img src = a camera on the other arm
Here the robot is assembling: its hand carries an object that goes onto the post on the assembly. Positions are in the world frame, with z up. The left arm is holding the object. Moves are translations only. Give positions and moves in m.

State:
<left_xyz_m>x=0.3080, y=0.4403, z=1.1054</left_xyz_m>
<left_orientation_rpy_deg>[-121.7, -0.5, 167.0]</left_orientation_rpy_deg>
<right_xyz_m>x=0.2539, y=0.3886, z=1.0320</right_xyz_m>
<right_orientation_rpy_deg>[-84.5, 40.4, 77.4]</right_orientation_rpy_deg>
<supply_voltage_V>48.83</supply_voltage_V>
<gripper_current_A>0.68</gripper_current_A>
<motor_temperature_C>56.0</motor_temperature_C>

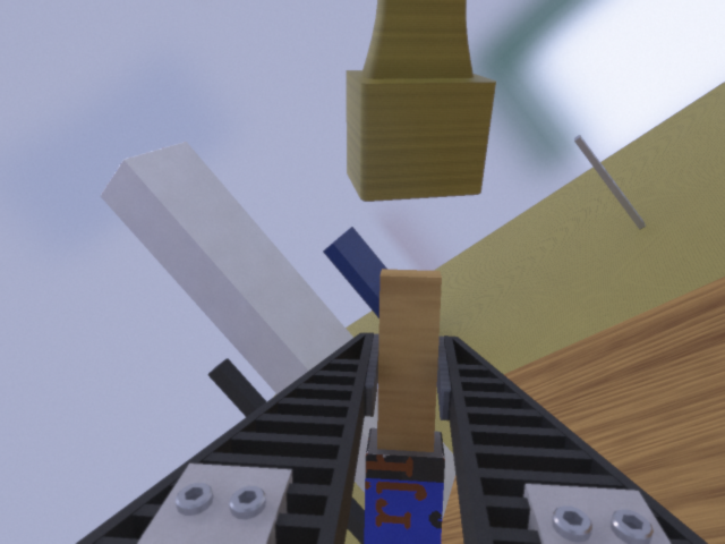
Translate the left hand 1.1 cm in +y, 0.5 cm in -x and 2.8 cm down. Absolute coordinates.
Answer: x=0.3030, y=0.4513, z=1.0774
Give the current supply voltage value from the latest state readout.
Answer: 48.83 V
